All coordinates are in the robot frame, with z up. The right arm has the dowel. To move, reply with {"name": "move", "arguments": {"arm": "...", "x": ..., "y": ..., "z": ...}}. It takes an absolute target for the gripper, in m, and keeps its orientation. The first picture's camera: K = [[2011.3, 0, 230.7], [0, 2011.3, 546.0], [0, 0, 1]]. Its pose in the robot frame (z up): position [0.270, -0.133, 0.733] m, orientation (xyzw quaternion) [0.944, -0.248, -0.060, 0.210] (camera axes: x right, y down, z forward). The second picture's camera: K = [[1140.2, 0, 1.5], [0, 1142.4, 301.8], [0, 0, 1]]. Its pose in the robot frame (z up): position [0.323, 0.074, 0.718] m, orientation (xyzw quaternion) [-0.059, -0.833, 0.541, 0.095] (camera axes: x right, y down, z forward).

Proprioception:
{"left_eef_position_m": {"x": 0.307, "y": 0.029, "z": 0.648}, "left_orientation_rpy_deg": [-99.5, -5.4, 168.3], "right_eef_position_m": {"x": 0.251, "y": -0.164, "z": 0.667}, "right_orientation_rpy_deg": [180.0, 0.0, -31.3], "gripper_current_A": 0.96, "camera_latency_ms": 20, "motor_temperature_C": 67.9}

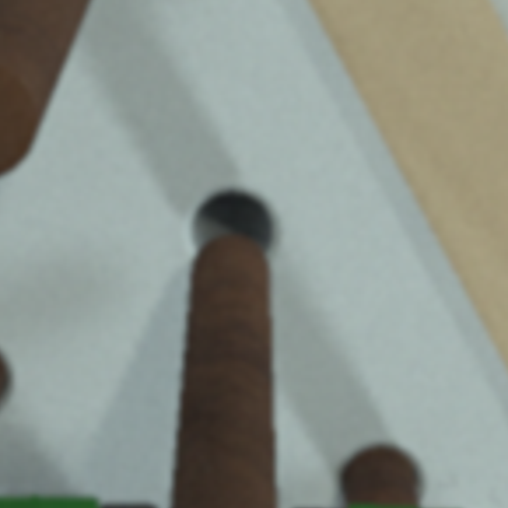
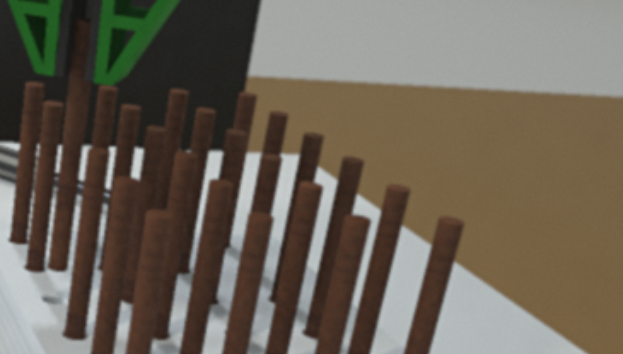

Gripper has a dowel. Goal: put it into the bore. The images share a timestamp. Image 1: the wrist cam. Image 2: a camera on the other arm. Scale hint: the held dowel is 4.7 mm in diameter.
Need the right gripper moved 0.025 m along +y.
{"name": "move", "arguments": {"arm": "right", "x": 0.251, "y": -0.139, "z": 0.667}}
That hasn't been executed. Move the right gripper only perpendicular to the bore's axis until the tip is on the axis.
{"name": "move", "arguments": {"arm": "right", "x": 0.251, "y": -0.164, "z": 0.667}}
